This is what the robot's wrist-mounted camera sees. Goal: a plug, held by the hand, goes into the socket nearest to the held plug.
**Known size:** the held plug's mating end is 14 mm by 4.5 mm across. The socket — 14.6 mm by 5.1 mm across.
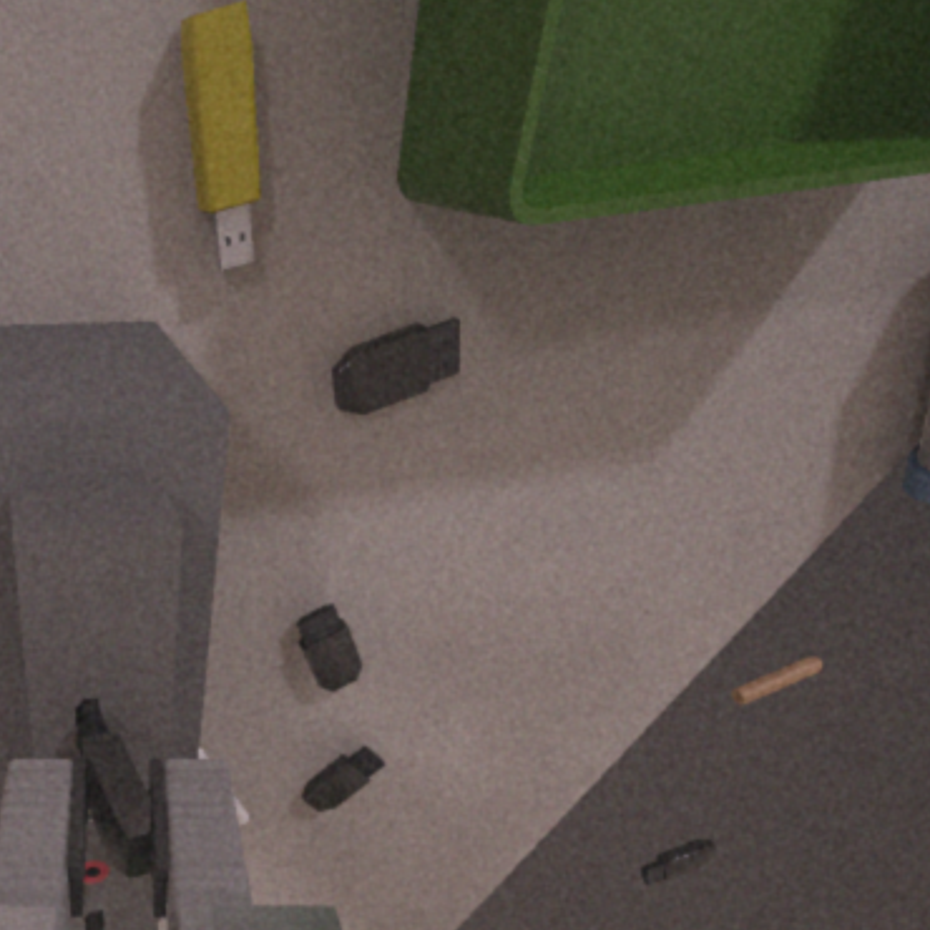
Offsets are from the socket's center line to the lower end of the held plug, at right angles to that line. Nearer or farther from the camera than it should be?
farther

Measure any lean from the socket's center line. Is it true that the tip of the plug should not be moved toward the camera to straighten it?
Yes

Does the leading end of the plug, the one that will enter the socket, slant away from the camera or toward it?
toward

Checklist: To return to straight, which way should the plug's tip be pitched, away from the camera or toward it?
The tip should be pitched 2° away from the camera.

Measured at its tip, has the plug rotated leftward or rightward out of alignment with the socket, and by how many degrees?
Leftward, 9°

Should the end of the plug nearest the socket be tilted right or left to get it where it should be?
right

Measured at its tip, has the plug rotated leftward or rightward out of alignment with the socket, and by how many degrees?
Leftward, 9°
